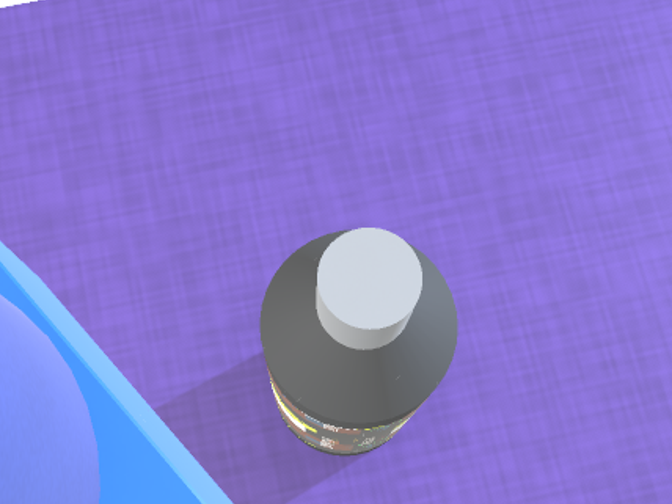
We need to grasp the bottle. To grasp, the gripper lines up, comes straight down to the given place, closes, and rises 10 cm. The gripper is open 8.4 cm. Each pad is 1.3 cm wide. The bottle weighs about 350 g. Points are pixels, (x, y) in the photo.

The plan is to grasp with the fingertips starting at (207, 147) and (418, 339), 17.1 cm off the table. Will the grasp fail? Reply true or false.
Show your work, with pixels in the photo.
Way in: clear.
The fingers overlap it by 1.9 cm from their tips.
Width at the pads: 2.9 cm
Once gripped, the pads press on it head-on.
Weight: about 350 g
Center of mass: (351, 354), 0.1 cm horizontally from the middle of where it's gripped
The pads can hold that.
Answer: false
